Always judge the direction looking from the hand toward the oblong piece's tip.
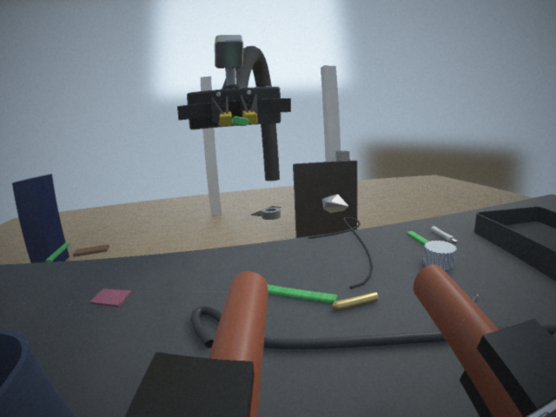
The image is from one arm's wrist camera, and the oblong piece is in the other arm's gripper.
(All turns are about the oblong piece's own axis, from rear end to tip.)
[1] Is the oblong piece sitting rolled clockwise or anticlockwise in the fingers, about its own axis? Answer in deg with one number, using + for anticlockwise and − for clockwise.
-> 15.0

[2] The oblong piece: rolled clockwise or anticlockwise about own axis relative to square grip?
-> Anticlockwise
